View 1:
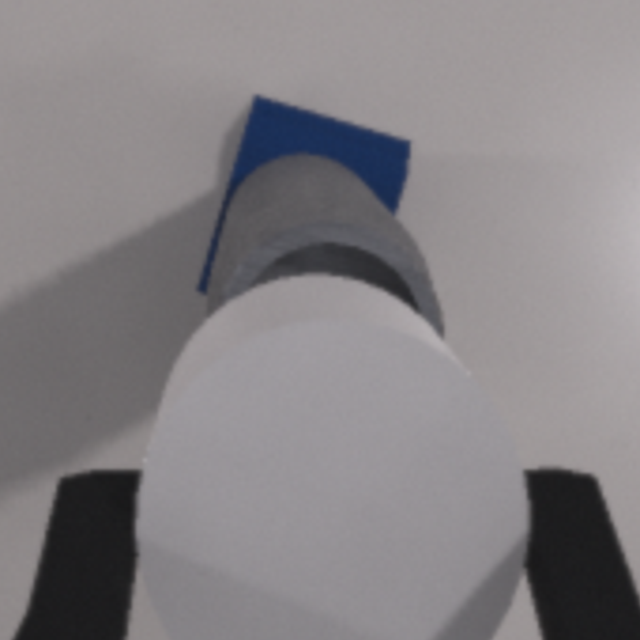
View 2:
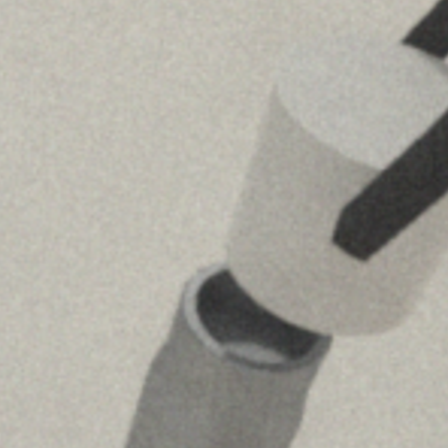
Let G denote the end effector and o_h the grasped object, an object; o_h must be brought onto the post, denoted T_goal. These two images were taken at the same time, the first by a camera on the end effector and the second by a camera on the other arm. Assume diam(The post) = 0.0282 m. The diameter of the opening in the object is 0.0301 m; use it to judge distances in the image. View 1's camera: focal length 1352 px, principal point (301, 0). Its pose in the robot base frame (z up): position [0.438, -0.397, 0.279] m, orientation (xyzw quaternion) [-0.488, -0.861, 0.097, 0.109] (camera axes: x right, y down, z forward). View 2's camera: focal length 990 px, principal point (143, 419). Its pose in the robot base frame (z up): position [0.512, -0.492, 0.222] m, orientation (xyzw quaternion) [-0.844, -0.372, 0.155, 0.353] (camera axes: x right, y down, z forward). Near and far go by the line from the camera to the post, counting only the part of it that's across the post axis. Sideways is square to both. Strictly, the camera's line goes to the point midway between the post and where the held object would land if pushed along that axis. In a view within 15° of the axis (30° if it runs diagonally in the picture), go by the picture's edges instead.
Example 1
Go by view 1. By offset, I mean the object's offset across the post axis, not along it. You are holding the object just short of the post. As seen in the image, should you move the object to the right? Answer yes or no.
Yes
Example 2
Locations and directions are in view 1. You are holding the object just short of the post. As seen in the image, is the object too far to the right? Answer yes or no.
No
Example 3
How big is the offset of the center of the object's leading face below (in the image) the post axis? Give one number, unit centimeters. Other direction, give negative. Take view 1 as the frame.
0.7
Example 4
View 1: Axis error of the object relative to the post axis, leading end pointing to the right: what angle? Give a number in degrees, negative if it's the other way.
-1
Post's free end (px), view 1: (329, 339)
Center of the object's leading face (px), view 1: (315, 433)
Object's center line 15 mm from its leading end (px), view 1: (323, 472)
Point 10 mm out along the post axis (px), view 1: (333, 357)
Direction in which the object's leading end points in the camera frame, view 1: [-0.04, 0.07, 1.00]
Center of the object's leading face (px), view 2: (323, 261)
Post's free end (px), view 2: (258, 313)
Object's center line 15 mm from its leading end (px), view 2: (355, 187)
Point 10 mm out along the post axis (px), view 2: (274, 272)
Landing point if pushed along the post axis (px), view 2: (290, 334)
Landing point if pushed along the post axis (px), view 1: (309, 395)
